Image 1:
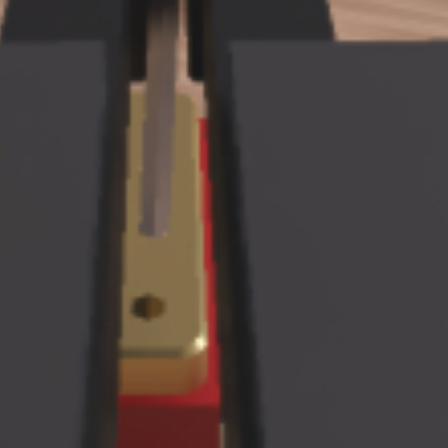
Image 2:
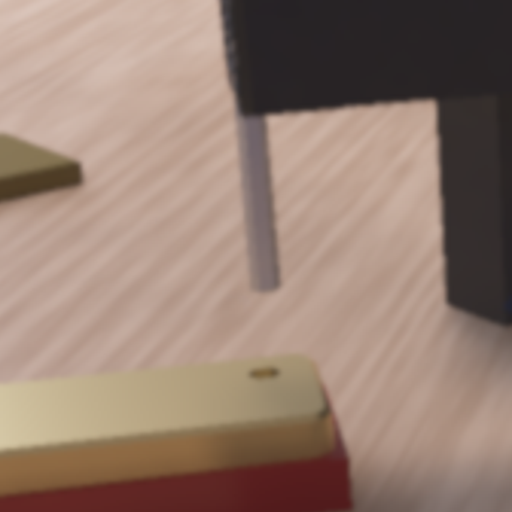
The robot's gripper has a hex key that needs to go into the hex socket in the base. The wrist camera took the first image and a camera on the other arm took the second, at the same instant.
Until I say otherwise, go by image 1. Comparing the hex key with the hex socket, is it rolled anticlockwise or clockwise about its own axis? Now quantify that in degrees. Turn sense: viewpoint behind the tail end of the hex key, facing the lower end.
Can't tell exactly from this view: somewhere between 10° clockwise and 19° anticlockwise. A closer look or another angle would help.
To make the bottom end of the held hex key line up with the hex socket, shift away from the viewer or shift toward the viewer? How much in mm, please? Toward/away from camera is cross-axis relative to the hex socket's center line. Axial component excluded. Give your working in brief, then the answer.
Image 1: lower end at (154,229), hex socket at (147,307)
Image 2: lower end at (266,289), hex socket at (264,373)
Let g be the gap along the axis, d the offset away from image 1's camera, and s the offset to the right in image 1
s ≈ 0.9 mm
In image 1 it looks 8.8 mm out along the axis: 0.77 g + 0.64 d = 8.8
In image 2 it looks 1.2 mm across the axis (right is positive): -1.0 d - 0.08 s = 1.2
Solving: g = 12.5 mm, d = -1.3 mm
Final answer: 1.3 mm away
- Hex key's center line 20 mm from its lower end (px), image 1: (160,88)
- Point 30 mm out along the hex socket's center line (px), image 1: (145,101)
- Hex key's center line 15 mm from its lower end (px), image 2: (257,189)
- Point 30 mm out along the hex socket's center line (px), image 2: (247,177)
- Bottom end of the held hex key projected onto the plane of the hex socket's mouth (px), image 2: (272,370)
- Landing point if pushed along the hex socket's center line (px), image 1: (154,314)
